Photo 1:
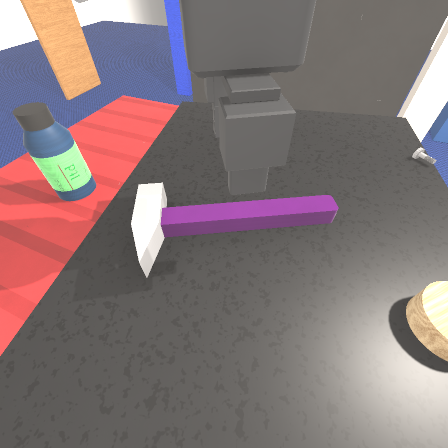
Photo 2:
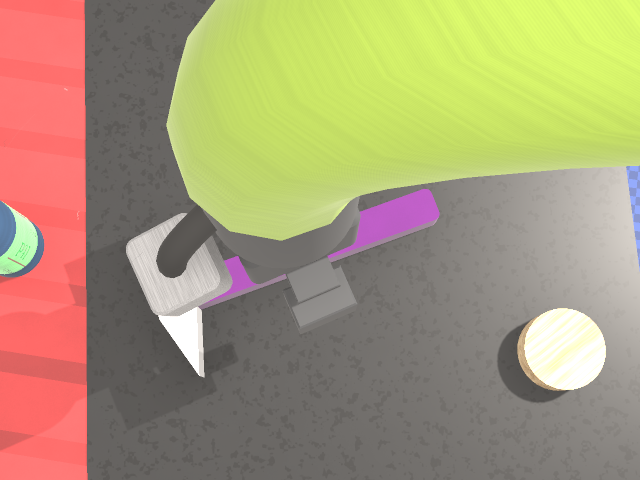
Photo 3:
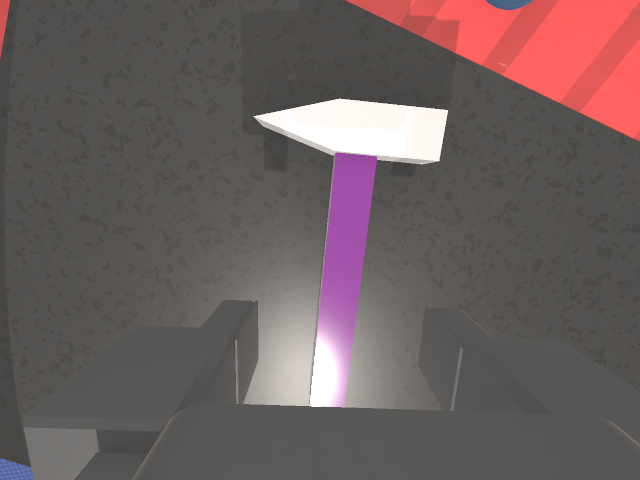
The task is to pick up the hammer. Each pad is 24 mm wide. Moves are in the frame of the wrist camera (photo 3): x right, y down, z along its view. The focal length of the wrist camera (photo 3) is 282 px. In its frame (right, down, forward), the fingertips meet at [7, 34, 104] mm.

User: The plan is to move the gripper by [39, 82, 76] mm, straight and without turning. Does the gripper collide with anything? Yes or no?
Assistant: No

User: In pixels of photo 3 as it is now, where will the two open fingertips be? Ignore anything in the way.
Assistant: [345, 422] and [439, 425]

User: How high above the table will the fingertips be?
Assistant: 27 mm

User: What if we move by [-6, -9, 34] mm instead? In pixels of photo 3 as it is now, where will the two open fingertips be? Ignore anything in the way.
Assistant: [261, 290] and [384, 295]

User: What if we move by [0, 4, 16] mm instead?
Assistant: [266, 329] and [408, 334]

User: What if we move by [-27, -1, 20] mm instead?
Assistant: [207, 313] and [344, 318]
